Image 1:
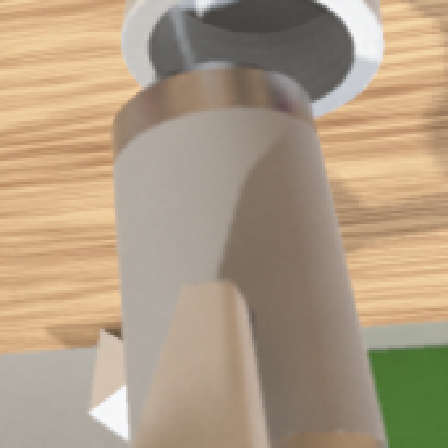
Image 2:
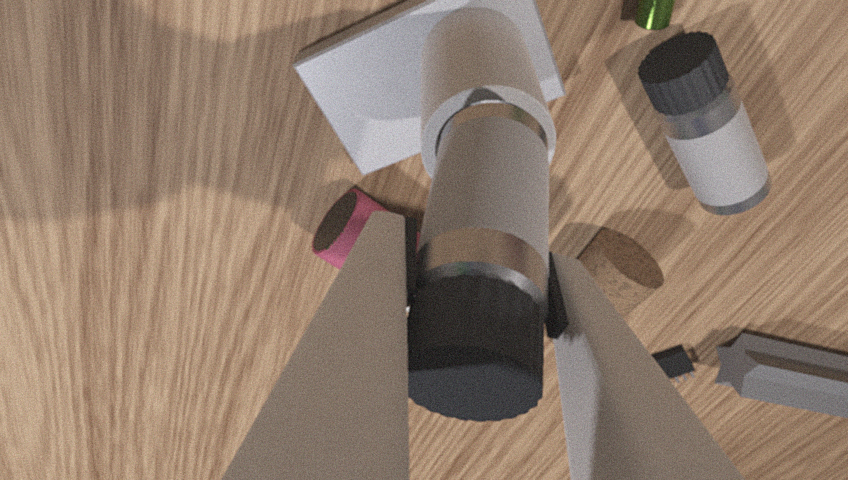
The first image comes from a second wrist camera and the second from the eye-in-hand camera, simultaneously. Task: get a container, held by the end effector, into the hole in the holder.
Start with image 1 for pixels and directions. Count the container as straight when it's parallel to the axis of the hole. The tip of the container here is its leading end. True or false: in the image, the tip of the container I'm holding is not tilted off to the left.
False

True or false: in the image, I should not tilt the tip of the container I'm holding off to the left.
True

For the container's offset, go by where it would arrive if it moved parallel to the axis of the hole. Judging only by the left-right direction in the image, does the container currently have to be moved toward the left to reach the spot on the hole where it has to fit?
No

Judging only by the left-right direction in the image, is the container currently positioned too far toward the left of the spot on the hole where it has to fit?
Yes

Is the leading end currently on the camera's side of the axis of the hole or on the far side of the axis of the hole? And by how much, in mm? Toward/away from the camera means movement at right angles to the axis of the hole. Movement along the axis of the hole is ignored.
far side, 2.5 mm

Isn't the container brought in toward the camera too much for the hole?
No

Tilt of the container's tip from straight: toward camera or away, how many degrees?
Toward, 4°

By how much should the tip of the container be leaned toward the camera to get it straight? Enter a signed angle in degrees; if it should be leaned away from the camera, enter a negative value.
-4°
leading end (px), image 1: (210, 108)
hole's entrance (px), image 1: (251, 54)
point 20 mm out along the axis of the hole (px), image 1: (247, 217)
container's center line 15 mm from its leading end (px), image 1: (228, 238)
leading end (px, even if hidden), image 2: (494, 142)
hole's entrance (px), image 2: (488, 148)
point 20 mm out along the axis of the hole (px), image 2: (497, 203)
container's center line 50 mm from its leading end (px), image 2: (472, 345)
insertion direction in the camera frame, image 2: [-0.01, -0.65, 0.76]
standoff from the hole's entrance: 5.7 mm
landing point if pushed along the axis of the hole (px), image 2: (491, 128)
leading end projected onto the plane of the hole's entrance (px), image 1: (212, 66)
